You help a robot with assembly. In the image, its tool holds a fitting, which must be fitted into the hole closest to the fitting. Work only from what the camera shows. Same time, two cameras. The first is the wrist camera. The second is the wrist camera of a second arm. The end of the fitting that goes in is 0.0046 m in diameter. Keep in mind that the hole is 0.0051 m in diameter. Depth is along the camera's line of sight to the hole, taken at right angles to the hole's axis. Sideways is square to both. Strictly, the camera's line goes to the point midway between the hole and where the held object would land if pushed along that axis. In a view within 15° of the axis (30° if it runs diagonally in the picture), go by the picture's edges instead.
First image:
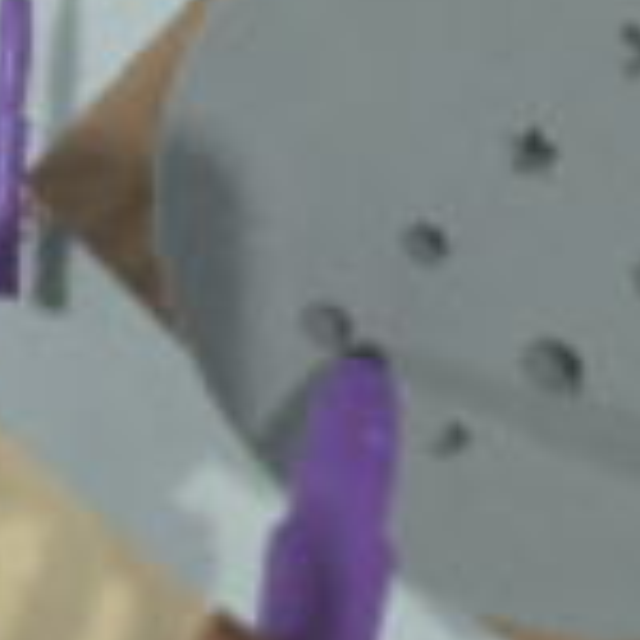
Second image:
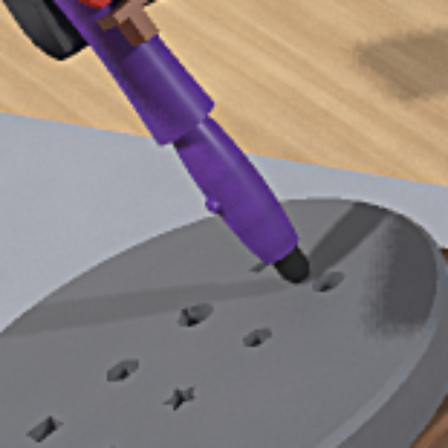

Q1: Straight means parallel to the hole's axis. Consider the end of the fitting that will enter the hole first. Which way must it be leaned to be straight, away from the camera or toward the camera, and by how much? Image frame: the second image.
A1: Away from the camera, 5°
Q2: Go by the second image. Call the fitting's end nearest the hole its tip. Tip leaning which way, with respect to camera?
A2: Toward the camera.
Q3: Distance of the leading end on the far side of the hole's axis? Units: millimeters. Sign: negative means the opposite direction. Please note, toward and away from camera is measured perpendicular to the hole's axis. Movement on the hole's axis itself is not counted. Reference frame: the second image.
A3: +3.2
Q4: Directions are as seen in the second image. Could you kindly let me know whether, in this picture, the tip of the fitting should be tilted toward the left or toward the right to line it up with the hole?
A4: The tip should be tilted toward the left.
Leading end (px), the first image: (366, 355)
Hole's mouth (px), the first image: (326, 326)
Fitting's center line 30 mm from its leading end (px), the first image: (328, 564)
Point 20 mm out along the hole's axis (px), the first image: (241, 443)
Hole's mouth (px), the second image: (328, 281)
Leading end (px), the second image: (301, 277)
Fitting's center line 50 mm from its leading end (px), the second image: (97, 5)
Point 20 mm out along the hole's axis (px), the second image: (277, 163)
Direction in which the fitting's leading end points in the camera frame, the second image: [0.58, 0.79, 0.19]
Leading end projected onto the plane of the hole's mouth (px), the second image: (303, 281)
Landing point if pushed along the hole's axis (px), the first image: (368, 352)
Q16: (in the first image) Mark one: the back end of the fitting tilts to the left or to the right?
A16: right
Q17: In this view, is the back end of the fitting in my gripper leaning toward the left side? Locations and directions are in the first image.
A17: No
